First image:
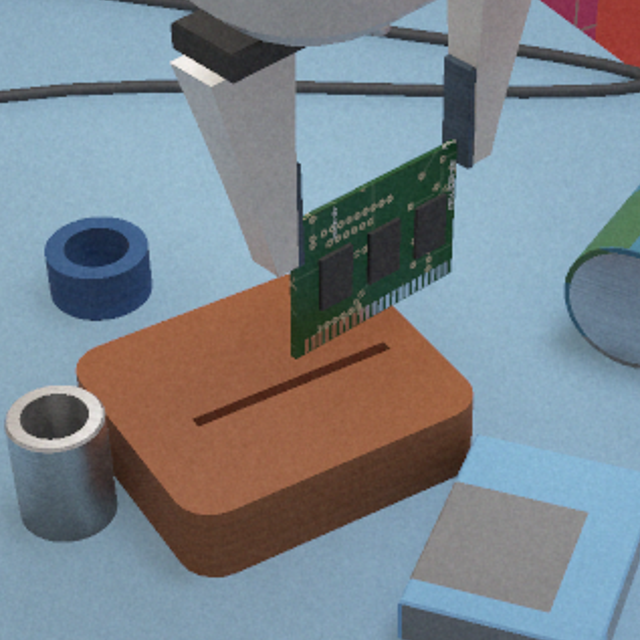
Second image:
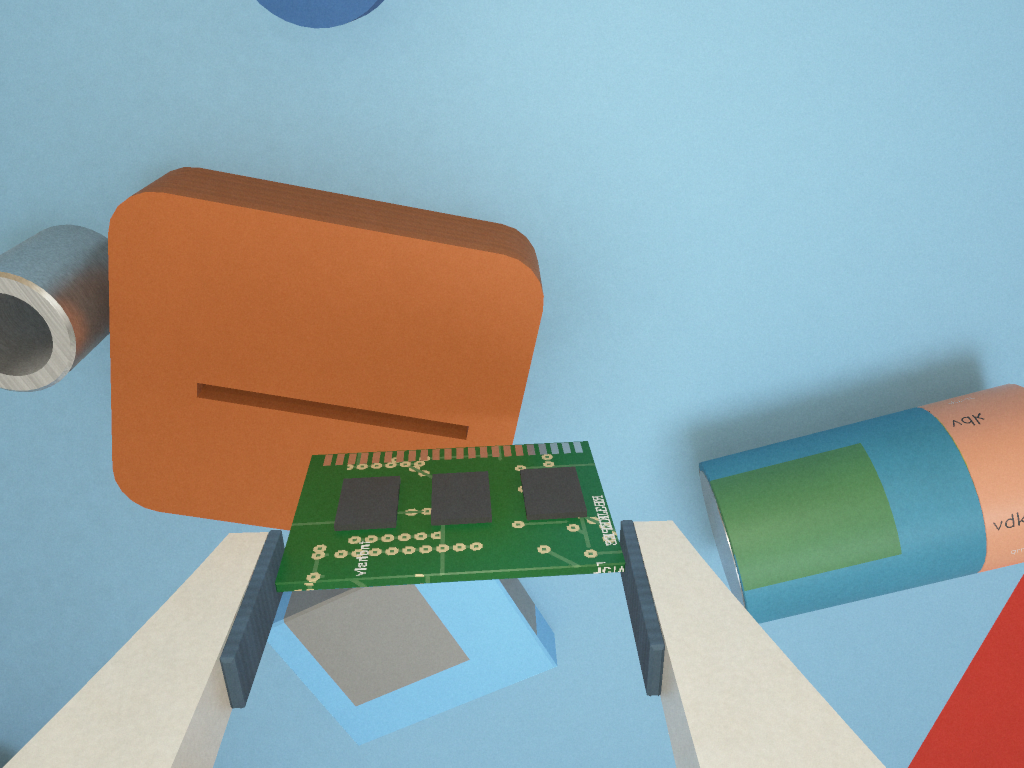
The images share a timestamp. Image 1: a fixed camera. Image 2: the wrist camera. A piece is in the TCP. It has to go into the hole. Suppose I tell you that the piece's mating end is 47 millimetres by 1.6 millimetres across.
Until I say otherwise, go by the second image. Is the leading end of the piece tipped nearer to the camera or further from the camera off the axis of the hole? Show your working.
Leading end at [451, 451]
30 mm back along its center line: [452, 559]
If it were straight, that would be at [442, 563]
The difference has a component of 5.2 px nearer to the camera
At about 5.81 px/mm, that's 5.2 / 5.81 = 0.9 mm
Its tail end leans asin(0.9 / 30) = 2° that way, so its leading end points further from the camera
=> further
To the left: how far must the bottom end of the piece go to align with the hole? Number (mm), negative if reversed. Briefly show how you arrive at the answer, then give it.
Leading end at [451, 451], hole at [334, 412]
Gap along the axis ≈ 9.2 mm
Pushed straight in, it lands at [453, 425]
Its miss has a component of 119.0 px to the right
Scale that way ≈ 5.6 px/mm
Offset = 119.0 / 5.6 = 21.2 mm
=> 21.2
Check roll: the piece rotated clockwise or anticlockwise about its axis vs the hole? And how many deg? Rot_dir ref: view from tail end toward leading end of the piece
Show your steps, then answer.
Across its leading end, its midline runs from [315, 458] to [585, 444]
Matched to the hole, that would run from [314, 433] to [581, 469]
So it's rolled about 12° anticlockwise
=> anticlockwise, 12°
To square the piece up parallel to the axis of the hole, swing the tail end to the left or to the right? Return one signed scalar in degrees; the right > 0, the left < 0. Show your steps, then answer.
Leading end at [451, 451]
30 mm back along its center line: [452, 559]
If it were straight, that would be at [442, 563]
The difference has a component of 8.6 px to the right
At about 7.18 px/mm, that's 8.6 / 7.18 = 1.2 mm
Its tail end leans asin(1.2 / 30) = 2° that way, so its leading end points to the left
=> -2
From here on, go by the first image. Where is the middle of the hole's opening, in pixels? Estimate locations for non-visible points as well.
[293, 383]
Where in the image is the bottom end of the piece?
[373, 314]
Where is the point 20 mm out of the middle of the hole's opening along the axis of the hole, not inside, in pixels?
[289, 311]
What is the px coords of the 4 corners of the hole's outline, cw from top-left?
[191, 419], [383, 341], [390, 348], [198, 426]
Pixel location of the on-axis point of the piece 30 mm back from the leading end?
[375, 196]
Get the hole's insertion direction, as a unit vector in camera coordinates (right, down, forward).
[0.01, 0.72, 0.70]
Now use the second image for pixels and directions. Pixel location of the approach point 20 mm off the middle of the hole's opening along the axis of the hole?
[313, 472]
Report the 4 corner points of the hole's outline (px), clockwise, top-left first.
[197, 382], [469, 426], [466, 440], [196, 397]
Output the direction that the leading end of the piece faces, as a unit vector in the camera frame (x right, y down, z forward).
[-0.07, -0.43, 0.90]
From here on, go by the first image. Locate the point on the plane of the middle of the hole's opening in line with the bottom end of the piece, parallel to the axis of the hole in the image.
[373, 346]
